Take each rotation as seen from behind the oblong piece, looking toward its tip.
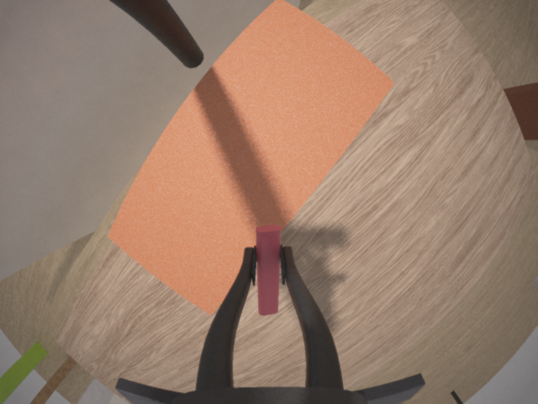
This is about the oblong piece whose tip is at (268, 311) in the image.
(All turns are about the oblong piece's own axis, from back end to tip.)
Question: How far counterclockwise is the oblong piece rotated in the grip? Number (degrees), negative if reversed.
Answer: +14

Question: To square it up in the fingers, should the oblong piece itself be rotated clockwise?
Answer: yes
